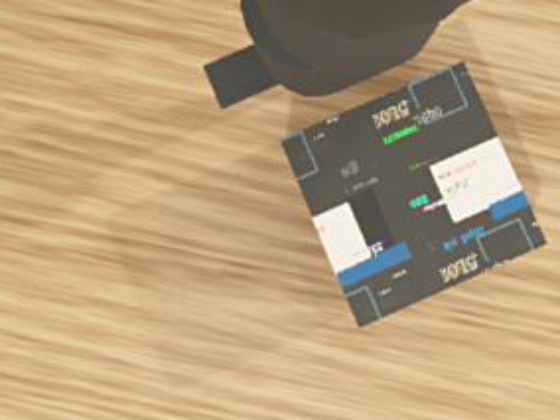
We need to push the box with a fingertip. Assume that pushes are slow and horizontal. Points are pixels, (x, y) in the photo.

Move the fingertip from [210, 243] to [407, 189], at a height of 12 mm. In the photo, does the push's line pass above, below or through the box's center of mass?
Through it

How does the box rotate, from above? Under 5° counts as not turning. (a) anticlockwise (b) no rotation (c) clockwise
b
